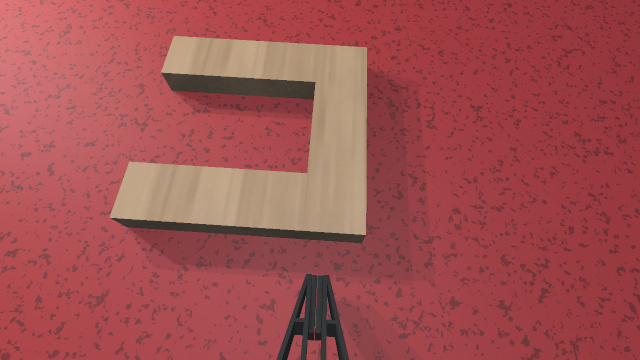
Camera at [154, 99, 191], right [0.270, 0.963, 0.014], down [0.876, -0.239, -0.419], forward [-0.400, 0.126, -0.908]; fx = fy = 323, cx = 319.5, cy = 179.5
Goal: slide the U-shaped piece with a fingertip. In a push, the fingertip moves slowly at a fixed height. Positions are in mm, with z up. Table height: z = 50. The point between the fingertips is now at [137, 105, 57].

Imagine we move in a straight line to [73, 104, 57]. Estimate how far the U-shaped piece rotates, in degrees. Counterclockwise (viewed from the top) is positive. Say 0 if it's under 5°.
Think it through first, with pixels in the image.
The push goes from [317, 279] to [281, 146].
In the image, it goes mostly up.
The center of mass is at [273, 130].
The push's line passes through the center of mass.
Pushing up, through the center of mass, slides it with almost no turn.
Answer: 0
